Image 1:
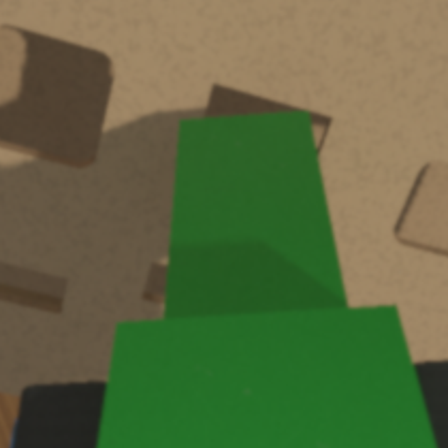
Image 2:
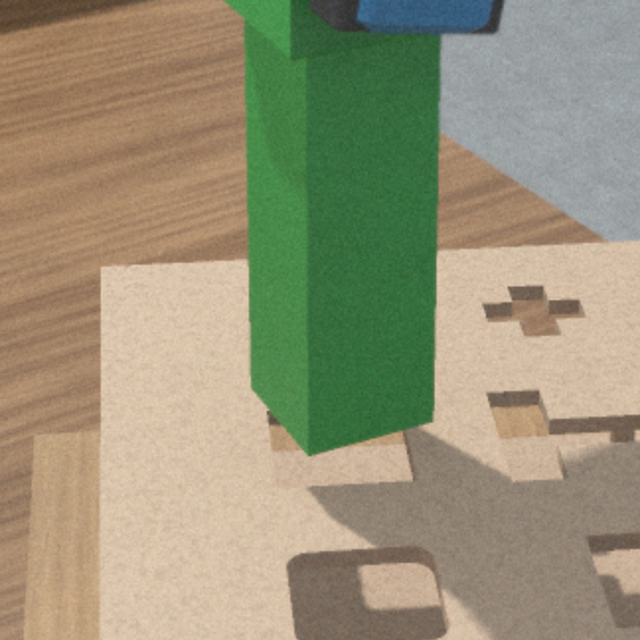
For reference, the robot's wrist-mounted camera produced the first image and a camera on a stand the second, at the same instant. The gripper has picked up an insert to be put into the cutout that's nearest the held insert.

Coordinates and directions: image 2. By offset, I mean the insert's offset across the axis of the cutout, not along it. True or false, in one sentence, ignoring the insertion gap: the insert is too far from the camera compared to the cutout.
False, it is not too far from the camera.
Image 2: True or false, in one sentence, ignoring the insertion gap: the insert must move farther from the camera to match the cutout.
True, it must move farther from the camera.
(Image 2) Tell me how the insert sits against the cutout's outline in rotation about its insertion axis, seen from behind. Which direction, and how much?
Counterclockwise, 20 degrees
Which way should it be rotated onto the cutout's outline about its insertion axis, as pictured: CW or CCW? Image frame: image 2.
CW
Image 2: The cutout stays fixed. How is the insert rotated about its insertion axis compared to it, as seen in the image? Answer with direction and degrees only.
counterclockwise 20 degrees
